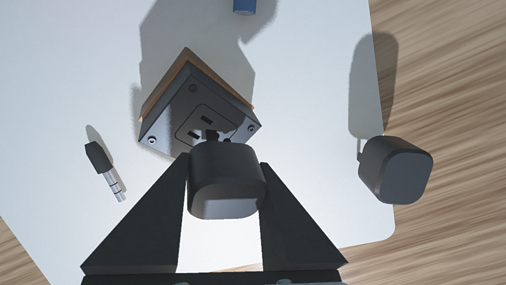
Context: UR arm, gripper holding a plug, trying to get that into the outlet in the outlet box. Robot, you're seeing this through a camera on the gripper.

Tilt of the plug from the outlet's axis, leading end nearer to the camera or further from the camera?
nearer
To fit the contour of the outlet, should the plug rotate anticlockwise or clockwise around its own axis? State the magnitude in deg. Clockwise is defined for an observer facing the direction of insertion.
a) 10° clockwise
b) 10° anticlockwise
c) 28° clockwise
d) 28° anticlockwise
c
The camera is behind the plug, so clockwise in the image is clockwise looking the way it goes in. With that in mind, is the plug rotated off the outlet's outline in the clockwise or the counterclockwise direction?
It's rotated off in the counterclockwise direction.
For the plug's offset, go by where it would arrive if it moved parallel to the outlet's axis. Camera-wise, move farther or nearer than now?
Nearer
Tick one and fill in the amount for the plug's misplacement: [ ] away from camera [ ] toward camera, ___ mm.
Away from camera, 4.1 mm
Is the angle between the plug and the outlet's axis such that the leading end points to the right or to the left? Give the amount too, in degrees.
3° right
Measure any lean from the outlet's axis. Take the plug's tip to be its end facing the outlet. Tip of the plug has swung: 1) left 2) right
2
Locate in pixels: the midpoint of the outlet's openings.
(207, 131)
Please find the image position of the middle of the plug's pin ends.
(217, 139)
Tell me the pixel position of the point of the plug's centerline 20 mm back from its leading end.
(221, 162)
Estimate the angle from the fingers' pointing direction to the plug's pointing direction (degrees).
10
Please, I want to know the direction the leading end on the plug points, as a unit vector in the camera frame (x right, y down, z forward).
[-0.22, -0.61, 0.76]
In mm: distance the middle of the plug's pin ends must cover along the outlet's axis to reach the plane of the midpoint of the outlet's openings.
4.8 mm
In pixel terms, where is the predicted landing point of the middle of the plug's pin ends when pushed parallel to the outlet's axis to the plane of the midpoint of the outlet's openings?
(216, 135)
